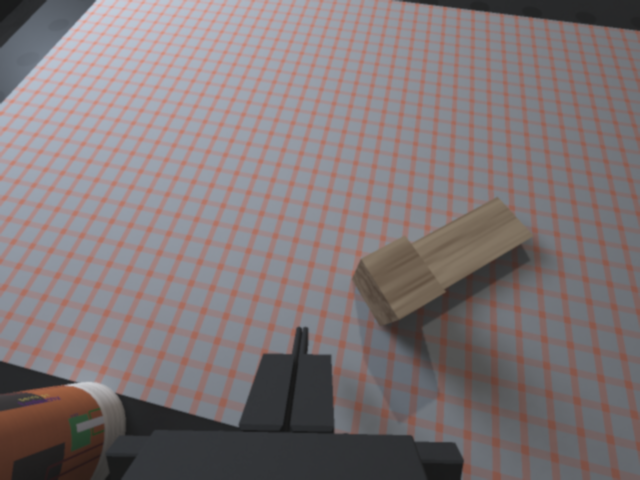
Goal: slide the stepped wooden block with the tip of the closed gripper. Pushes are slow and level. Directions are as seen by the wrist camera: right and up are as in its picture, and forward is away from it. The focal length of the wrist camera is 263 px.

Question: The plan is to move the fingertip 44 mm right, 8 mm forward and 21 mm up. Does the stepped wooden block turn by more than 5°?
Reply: No.
